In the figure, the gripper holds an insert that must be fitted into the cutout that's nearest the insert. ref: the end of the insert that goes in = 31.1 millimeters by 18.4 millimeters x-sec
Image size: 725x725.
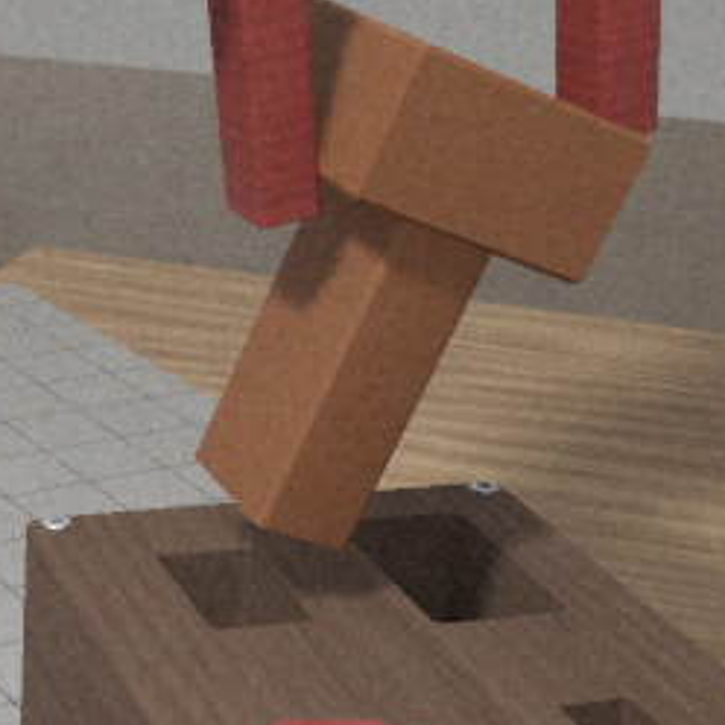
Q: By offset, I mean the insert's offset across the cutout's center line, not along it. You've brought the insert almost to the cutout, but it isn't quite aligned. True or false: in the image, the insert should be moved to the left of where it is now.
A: True

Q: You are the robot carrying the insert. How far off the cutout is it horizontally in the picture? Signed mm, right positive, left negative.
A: +4 mm

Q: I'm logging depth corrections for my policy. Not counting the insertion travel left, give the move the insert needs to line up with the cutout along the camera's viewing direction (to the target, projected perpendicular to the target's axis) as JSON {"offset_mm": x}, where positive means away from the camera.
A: {"offset_mm": -3}

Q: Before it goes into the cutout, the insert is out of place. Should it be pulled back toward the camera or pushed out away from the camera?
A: Pulled back

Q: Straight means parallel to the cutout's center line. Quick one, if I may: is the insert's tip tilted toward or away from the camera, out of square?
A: Toward

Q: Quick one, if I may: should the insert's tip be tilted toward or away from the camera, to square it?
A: Away

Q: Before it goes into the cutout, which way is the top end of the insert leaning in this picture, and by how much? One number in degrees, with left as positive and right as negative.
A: -19.2°

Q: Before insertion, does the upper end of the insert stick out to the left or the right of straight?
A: right

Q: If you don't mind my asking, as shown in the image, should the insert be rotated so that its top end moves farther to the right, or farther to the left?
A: Its top end should move 19.2° farther to the left.
